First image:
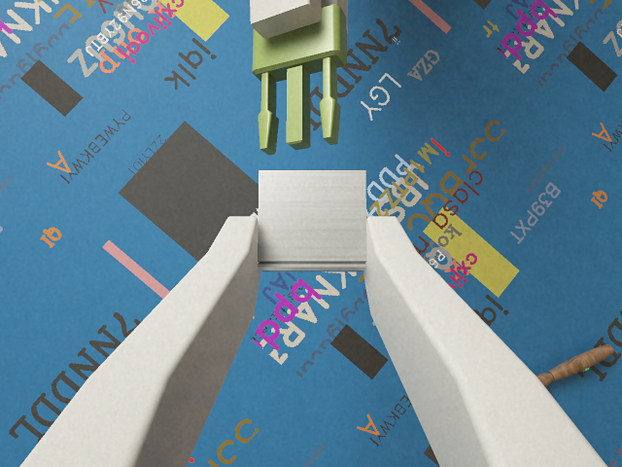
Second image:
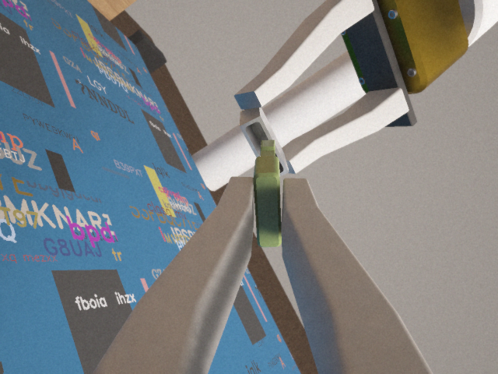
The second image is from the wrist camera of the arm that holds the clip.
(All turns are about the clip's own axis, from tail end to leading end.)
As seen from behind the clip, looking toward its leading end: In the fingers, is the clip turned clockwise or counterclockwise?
Counterclockwise
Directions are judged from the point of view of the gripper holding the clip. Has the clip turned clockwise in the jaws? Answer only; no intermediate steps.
No
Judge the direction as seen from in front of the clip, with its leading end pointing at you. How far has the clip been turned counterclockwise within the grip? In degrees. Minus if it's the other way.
-3.8
